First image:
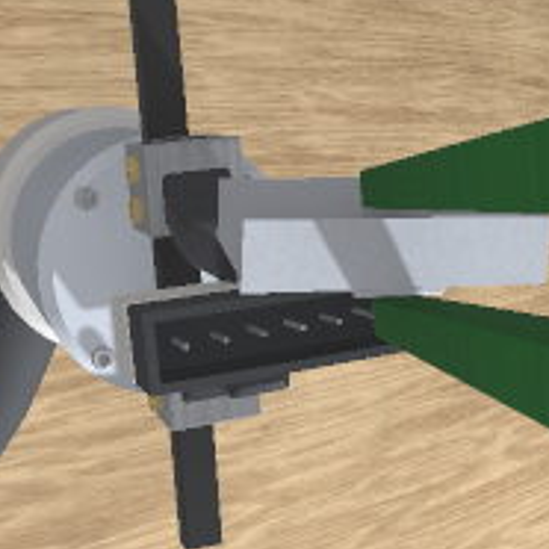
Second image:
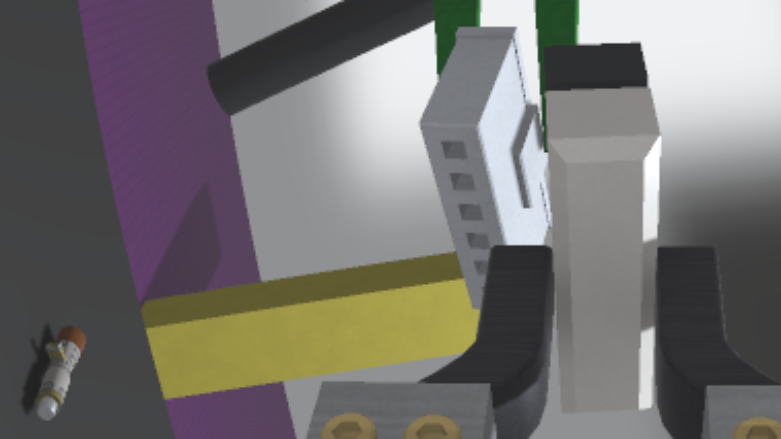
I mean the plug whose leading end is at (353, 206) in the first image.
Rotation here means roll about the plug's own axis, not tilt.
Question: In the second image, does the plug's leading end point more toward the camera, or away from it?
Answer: Toward

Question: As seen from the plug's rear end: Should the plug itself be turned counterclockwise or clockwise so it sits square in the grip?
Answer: Counterclockwise
